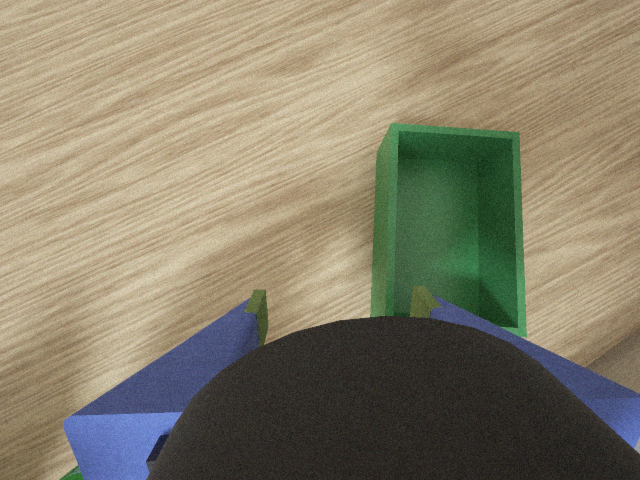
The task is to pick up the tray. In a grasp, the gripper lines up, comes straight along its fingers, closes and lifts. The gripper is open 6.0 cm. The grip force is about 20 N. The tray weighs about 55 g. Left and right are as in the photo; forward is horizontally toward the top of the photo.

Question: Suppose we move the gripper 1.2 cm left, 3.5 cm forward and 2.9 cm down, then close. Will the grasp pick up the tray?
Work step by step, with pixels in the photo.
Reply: Open fingertips: (256, 235) and (366, 233)
Their height above the table: 2.0 cm
Way in: a finger hits the tray at (387, 260).
Answer: No.
